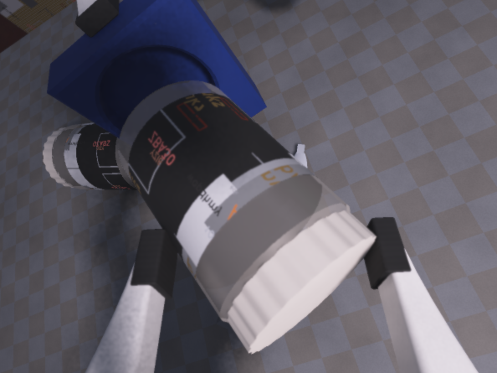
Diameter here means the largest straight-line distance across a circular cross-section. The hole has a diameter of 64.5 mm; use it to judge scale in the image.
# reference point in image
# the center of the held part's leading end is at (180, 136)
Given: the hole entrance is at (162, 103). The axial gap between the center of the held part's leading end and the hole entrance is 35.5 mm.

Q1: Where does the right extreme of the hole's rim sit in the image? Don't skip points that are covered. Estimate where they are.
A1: (217, 94)
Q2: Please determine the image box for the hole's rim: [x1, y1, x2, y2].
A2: [99, 48, 217, 144]
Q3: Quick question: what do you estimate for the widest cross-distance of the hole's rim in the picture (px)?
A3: 118 px
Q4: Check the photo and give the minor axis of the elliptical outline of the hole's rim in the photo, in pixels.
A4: 95 px
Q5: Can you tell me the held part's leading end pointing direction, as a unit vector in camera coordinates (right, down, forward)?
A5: [-0.61, -0.64, 0.46]
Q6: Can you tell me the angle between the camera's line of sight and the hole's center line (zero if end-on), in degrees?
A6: 37 degrees
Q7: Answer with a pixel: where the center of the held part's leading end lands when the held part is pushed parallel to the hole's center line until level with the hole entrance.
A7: (169, 94)
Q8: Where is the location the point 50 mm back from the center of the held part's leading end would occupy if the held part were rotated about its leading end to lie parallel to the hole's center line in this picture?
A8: (200, 219)
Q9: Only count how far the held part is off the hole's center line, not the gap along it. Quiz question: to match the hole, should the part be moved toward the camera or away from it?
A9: Away from it
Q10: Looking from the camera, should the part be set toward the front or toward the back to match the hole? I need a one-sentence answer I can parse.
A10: It should be set toward the back.
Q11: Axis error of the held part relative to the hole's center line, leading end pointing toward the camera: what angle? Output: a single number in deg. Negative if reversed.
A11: -2
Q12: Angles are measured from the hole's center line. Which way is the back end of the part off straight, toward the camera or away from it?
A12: Toward the camera, by 2°.
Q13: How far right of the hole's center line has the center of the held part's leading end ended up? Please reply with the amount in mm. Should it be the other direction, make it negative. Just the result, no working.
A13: 4.8
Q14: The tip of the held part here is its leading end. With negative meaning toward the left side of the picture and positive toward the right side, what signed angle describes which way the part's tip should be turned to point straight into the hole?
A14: +19°
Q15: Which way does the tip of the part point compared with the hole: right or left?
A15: Left
